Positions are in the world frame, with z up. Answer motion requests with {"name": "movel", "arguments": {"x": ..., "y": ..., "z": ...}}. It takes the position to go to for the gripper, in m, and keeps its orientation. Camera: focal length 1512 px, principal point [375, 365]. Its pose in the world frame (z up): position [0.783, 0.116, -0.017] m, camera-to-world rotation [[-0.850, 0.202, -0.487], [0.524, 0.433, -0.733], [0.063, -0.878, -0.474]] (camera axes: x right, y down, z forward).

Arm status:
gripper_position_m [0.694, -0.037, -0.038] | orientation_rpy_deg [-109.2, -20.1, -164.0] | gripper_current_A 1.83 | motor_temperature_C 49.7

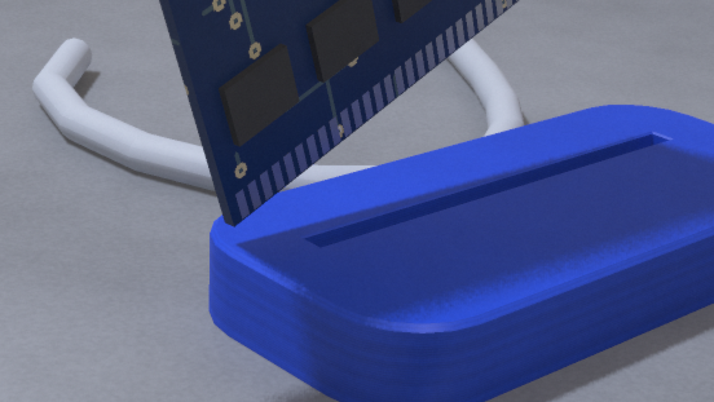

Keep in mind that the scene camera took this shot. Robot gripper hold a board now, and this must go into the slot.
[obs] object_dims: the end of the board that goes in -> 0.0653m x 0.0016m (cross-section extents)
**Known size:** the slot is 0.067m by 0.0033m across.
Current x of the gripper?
0.694

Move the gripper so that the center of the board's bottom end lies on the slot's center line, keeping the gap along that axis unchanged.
{"name": "movel", "arguments": {"x": 0.681, "y": -0.032, "z": -0.038}}

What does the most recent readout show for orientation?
[-109.2, -20.1, -164.0]
